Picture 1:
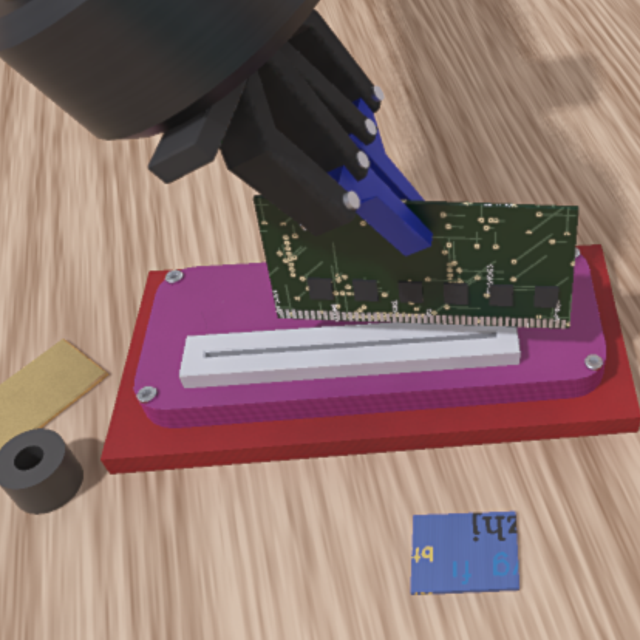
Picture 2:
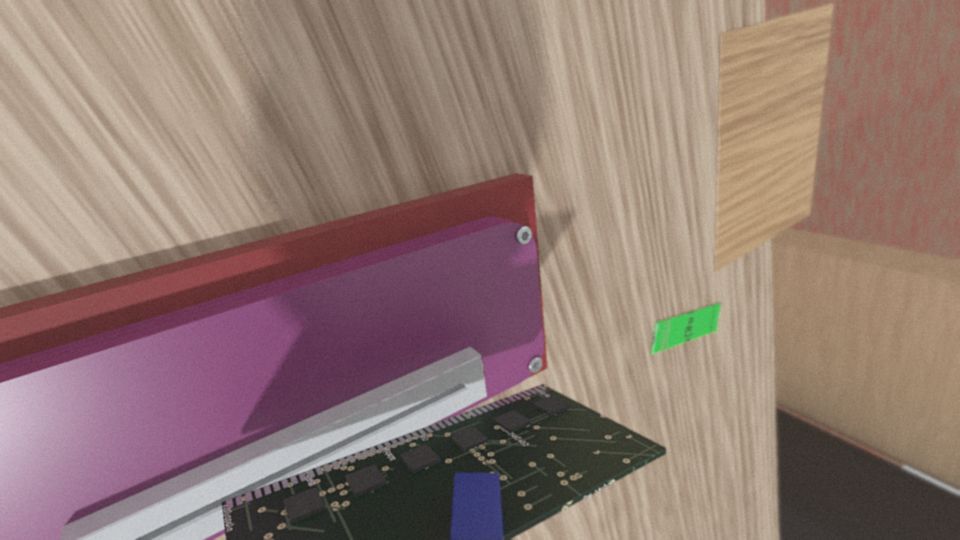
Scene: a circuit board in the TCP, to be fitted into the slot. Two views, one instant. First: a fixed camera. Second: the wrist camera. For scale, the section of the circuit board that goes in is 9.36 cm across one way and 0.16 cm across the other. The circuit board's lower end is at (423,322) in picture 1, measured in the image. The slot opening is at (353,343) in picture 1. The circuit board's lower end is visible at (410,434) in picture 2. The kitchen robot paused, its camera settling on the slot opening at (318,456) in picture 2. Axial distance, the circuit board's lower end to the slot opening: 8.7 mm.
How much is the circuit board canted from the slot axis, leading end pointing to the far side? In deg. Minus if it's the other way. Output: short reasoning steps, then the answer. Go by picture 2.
Leading end at (410,434)
30 mm back along its center line: (463,491)
If it were straight, that would be at (465,506)
The difference has a component of 12.6 px to the near side
At about 3.02 px/mm, that's 12.6 / 3.02 = 4.2 mm
Its rear end leans asin(4.2 / 30) = 8° that way, so its leading end points to the far side
Answer: 8

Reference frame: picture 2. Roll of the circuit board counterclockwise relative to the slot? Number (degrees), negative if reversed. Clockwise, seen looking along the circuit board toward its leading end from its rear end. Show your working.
Across its leading end, its midline runs from (233,500) to (536,387)
Matched to the slot, that would run from (240,522) to (534,370)
So it's rolled about 8° clockwise
Answer: -8

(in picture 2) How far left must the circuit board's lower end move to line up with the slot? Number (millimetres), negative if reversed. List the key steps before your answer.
Leading end at (410,434), slot at (318,456)
Gap along the axis ≈ 8.7 mm
Pushed straight in, it lands at (397,418)
Its miss has a component of 87.7 px right
Scale that way ≈ 3.83 px/mm
Offset = 87.7 / 3.83 = 22.9 mm
Answer: 22.9
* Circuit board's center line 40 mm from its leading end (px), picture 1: (417,222)
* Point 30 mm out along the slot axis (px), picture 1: (341,283)
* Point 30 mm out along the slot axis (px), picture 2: (354,536)
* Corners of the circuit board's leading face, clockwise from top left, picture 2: (232,497), (536,385), (537,390), (233,503)
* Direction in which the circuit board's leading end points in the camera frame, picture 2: [-0.52, -0.13, 0.85]
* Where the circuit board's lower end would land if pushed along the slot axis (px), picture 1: (425,338)

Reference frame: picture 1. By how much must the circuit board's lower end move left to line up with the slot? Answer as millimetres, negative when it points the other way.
23.3

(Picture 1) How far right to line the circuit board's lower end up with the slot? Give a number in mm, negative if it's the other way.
-23.3
